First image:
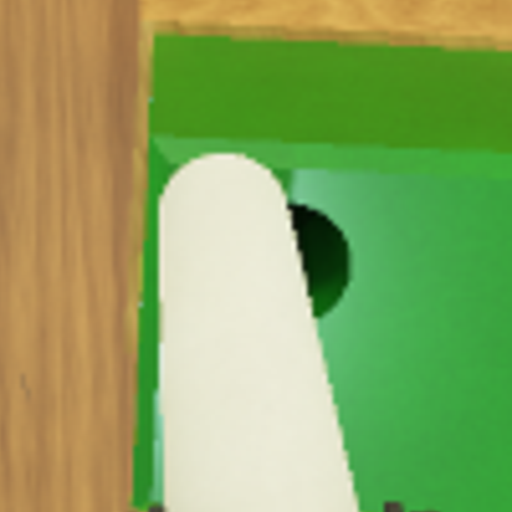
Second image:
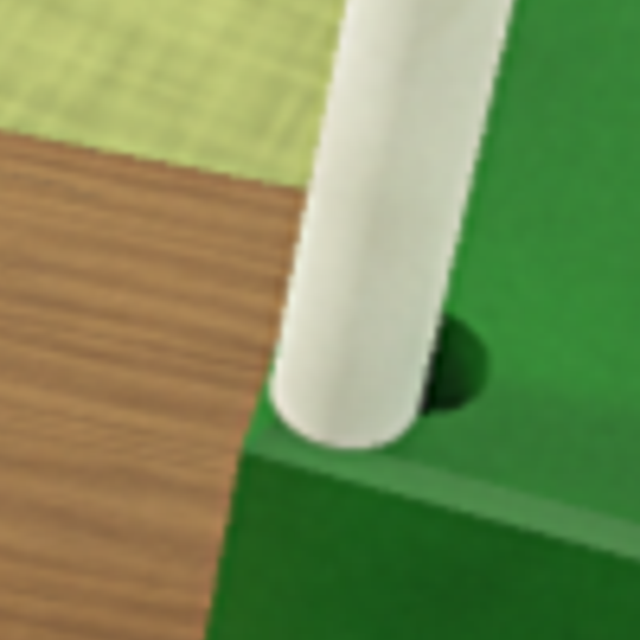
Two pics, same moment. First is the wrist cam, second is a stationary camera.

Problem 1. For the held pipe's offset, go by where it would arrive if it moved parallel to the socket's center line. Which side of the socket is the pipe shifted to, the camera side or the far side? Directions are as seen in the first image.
The camera side, 6 mm.

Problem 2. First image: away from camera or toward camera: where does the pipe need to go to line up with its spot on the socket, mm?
away from camera, 6 mm

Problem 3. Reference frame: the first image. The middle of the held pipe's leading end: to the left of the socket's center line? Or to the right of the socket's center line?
Left

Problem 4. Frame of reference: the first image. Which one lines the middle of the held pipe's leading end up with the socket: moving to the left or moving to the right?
Right

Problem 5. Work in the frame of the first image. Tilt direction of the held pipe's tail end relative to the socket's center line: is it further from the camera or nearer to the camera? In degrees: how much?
0 degrees

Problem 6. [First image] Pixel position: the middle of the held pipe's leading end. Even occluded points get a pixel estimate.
(223, 216)

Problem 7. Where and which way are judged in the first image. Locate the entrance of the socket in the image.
(285, 265)

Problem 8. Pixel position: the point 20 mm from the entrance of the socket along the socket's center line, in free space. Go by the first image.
(301, 353)

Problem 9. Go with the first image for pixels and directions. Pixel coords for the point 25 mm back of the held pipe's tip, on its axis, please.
(236, 322)

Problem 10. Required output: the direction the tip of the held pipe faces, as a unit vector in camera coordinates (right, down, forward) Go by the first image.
[0.00, -0.21, 0.98]

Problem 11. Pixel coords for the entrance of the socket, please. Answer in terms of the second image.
(416, 358)

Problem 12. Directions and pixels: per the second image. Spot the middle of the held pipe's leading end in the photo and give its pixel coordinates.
(344, 393)

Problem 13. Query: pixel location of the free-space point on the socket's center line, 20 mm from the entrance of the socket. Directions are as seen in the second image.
(456, 184)

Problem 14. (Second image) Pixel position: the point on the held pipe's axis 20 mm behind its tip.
(382, 216)

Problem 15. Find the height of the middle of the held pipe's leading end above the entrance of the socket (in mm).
0

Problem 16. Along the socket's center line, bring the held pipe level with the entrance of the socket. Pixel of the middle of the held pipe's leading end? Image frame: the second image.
(344, 395)

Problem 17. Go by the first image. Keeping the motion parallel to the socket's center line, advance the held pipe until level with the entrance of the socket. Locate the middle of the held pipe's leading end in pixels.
(222, 215)
